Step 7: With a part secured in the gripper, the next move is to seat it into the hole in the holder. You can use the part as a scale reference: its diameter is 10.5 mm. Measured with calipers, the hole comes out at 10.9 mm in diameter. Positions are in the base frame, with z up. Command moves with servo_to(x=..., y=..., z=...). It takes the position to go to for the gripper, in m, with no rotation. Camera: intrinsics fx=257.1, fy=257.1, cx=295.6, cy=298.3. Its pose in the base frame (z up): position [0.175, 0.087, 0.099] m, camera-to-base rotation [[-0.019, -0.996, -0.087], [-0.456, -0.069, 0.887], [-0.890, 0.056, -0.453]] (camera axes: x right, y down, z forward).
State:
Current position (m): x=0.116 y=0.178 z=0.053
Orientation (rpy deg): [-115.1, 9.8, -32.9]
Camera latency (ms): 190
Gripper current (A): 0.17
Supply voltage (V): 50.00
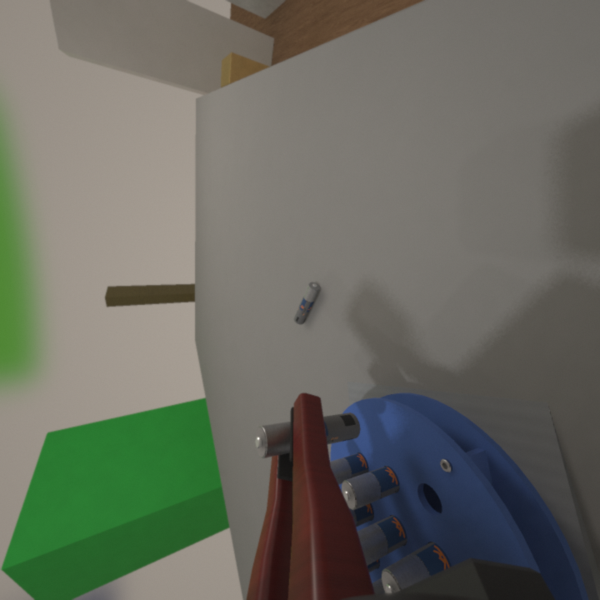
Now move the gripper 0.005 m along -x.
servo_to(x=0.111, y=0.178, z=0.053)
